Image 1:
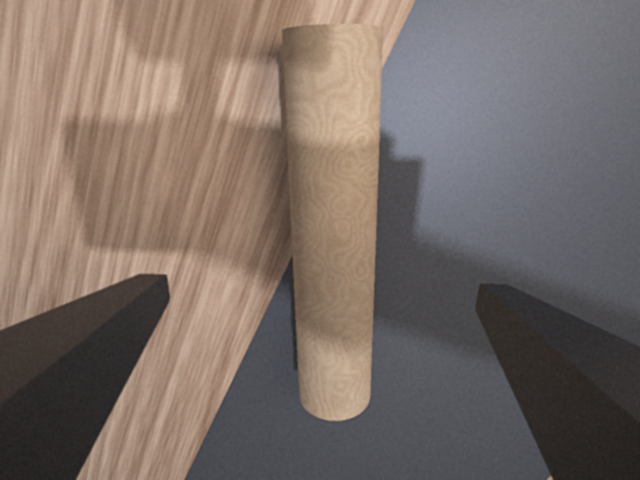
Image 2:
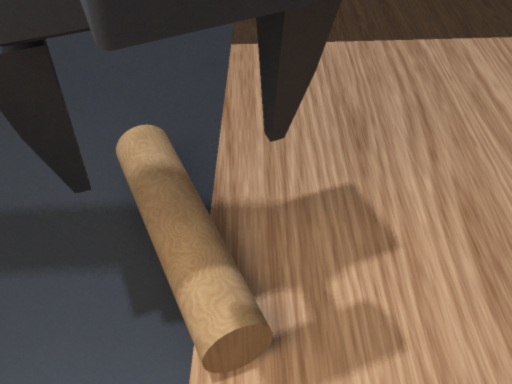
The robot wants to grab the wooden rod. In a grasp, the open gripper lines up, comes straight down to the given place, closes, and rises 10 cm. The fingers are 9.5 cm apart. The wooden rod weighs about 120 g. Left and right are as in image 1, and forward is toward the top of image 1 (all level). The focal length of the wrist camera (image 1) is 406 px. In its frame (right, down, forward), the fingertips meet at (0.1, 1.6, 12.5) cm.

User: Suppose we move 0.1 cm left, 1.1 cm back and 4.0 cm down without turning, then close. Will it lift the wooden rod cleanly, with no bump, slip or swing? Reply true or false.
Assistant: false

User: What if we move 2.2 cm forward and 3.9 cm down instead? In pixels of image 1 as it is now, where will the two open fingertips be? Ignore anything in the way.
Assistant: (198, 183) and (450, 190)

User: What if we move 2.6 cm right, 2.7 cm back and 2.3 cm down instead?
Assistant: (266, 320) and (515, 327)

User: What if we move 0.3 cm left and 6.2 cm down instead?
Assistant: (213, 219) and (424, 225)

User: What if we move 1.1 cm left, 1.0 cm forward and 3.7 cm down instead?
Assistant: (170, 217) and (417, 224)
